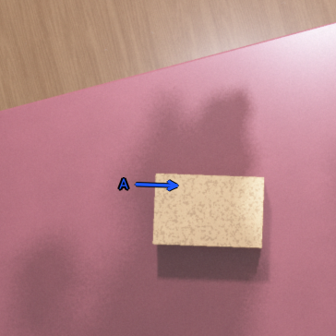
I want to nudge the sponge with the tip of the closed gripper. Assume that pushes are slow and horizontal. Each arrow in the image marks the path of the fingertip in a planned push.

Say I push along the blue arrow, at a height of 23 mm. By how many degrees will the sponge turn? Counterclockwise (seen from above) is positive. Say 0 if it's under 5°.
-8
